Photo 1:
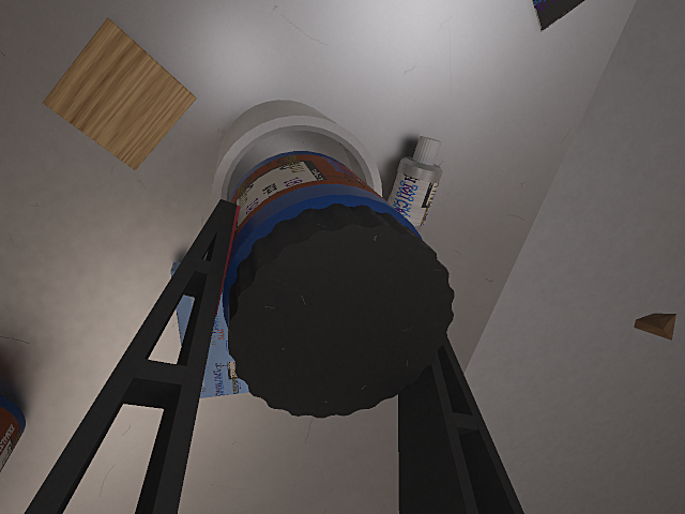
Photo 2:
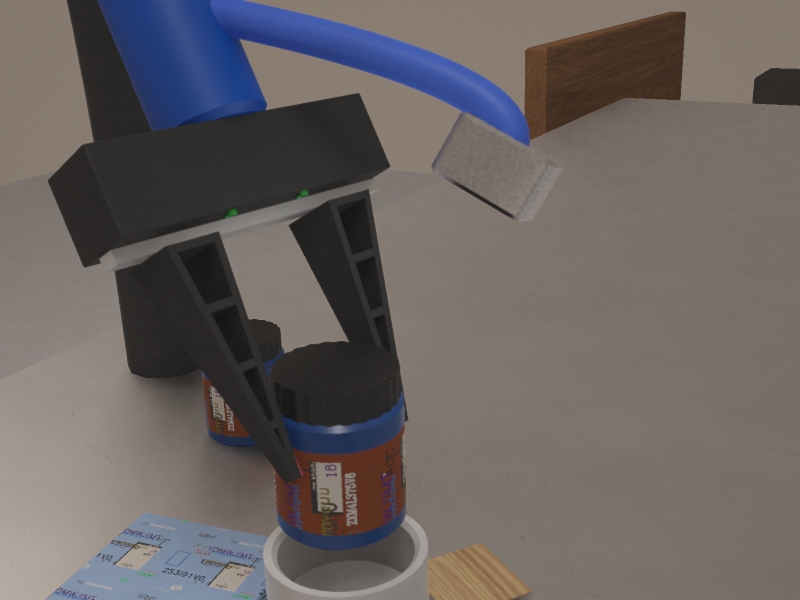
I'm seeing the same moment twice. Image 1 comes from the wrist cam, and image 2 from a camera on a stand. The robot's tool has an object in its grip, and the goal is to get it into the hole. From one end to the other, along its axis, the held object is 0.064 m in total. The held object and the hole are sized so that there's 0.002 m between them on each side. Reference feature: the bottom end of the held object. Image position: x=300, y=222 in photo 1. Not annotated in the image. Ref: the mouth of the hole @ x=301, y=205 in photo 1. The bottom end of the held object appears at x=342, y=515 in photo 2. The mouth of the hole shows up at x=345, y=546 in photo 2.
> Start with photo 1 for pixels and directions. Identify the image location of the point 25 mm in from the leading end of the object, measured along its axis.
x=313, y=252
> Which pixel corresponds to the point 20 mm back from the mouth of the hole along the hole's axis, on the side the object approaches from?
x=309, y=225
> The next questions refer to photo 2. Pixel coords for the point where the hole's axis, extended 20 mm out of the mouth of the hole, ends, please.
x=343, y=502
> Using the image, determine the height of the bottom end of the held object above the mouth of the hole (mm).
12
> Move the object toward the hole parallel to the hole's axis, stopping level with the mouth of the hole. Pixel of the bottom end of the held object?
x=343, y=542
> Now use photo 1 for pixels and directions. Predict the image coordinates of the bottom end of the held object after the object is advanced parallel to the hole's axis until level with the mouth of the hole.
x=295, y=210
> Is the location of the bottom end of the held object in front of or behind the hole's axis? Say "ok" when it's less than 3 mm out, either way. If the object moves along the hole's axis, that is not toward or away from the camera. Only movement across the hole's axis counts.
ok
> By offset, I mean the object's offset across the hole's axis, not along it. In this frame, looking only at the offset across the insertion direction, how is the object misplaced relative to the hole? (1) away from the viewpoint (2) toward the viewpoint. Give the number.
1
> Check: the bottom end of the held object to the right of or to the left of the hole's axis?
left
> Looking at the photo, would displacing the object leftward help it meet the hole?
No
